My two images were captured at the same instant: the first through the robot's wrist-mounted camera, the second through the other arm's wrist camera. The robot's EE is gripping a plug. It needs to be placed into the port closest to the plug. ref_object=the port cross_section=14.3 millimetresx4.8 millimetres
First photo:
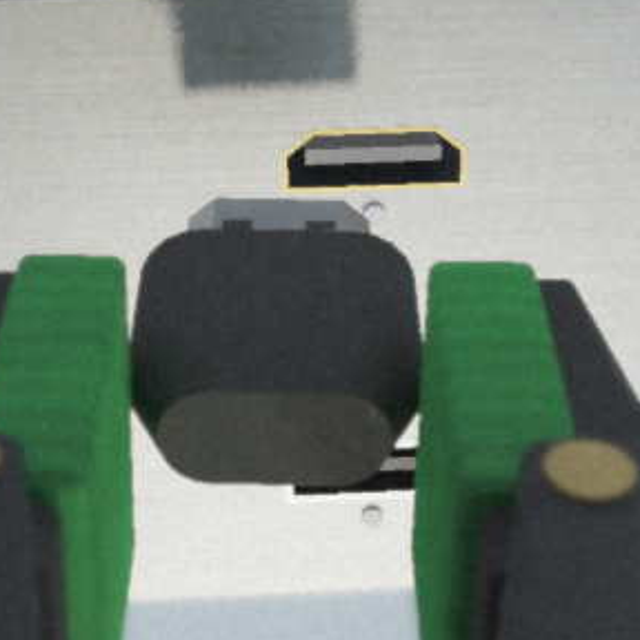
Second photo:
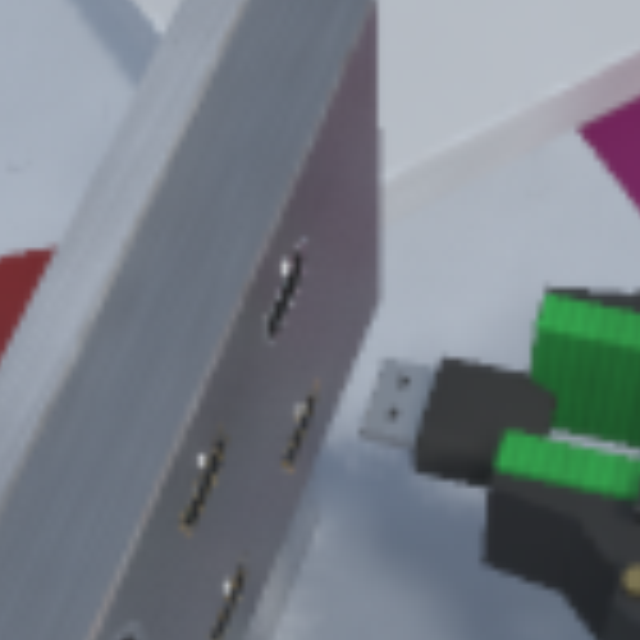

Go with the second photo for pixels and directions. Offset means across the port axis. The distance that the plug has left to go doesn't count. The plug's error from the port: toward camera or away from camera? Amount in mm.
Away from camera, 4.1 mm.
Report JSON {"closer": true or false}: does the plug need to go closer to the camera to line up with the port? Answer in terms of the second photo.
{"closer": true}
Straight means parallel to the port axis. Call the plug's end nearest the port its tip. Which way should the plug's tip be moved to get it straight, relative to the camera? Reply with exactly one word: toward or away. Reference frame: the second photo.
away
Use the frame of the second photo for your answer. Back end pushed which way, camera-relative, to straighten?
Toward the camera.
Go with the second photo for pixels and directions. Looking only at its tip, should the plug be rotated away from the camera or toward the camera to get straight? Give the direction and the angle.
Away from the camera, 2°
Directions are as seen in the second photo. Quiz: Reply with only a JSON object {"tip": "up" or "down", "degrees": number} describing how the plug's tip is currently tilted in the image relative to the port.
{"tip": "down", "degrees": 2}
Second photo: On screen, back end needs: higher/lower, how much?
Lower, 2°
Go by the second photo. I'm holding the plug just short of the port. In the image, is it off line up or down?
up
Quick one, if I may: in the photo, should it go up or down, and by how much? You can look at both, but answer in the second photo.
Down, 7.1 mm
